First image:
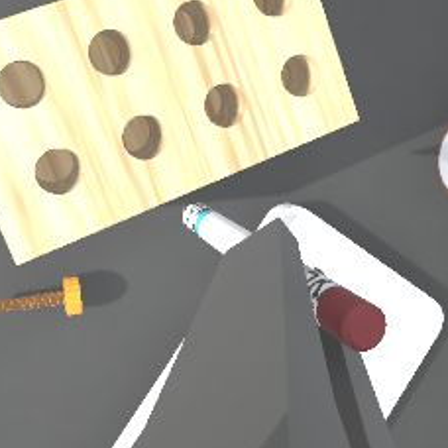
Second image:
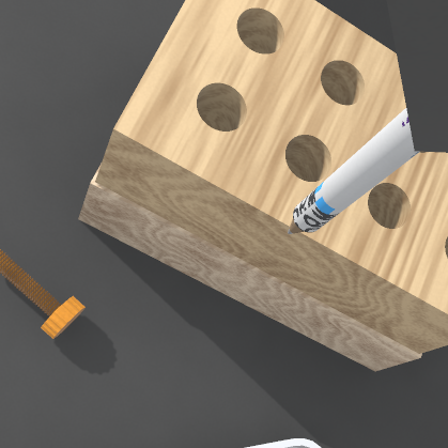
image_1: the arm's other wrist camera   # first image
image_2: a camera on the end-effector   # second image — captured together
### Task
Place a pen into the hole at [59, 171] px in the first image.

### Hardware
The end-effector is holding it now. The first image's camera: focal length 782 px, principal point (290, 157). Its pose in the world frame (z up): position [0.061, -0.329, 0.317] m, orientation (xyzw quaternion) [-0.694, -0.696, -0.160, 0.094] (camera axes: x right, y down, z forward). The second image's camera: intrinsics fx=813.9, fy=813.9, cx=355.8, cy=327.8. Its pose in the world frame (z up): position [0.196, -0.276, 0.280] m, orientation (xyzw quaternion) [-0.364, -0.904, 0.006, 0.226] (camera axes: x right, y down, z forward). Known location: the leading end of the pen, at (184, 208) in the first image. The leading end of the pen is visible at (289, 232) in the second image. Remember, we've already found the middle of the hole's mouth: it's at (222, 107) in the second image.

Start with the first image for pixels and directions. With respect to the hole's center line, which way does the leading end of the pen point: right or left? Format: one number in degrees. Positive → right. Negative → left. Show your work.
Leading end at (184, 208)
50 mm back along its center line: (230, 239)
If it were straight, that would be at (229, 239)
The difference has a component of 1.0 px right
At about 3.83 px/mm, that's 1.0 / 3.83 = 0.3 mm
Its back end leans asin(0.3 / 50) = 0° that way
=> 0

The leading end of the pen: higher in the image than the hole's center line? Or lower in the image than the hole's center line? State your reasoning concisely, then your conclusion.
Leading end at (184, 208), hole at (59, 171)
Gap along the axis ≈ 4.0 mm
Pushed straight in, it lands at (182, 206)
Its miss has a component of 41.5 px toward the bottom of the picture
Scale that way ≈ 3.23 px/mm
Offset = 41.5 / 3.23 = 12.8 mm
=> Lower
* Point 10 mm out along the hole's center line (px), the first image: (61, 175)
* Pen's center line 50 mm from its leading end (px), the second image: (367, 168)
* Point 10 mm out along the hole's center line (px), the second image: (231, 91)
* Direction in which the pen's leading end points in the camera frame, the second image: [-0.41, 0.17, 0.90]
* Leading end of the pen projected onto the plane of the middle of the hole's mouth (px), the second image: (284, 236)
